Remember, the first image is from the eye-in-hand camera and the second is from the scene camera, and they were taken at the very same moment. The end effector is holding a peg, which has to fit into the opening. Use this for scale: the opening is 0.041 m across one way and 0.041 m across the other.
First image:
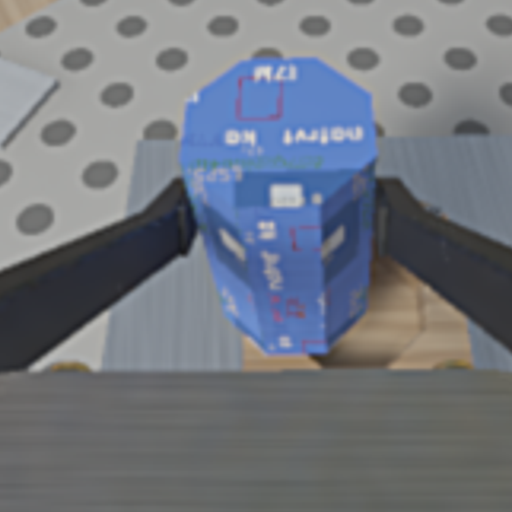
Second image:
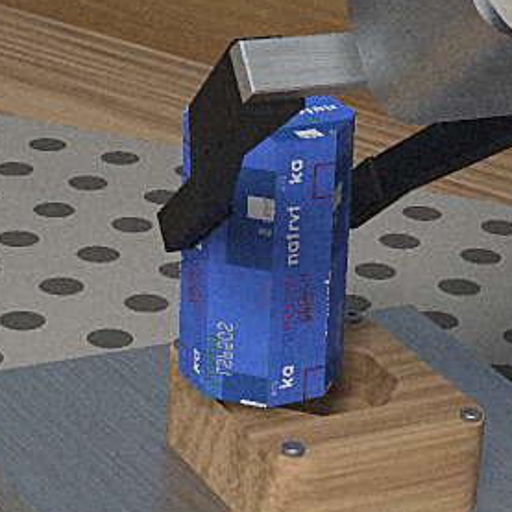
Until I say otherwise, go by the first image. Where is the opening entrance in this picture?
(351, 296)

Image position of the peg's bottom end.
(295, 288)

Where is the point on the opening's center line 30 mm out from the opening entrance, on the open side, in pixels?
(356, 242)

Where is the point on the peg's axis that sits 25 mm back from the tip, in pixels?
(290, 242)

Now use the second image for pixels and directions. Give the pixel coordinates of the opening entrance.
(315, 375)

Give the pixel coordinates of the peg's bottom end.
(260, 369)

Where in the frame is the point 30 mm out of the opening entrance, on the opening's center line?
(323, 270)

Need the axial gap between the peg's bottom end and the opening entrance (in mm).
4.2

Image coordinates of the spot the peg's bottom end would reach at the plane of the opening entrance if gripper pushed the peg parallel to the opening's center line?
(259, 384)

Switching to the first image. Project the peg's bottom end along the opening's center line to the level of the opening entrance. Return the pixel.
(295, 295)

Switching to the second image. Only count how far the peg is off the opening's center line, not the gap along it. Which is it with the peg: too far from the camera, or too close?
Too close to the camera, 7.3 mm.

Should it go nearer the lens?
No

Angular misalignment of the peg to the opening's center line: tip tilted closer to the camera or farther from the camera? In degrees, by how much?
1° farther

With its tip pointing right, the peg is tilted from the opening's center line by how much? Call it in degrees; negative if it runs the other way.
1
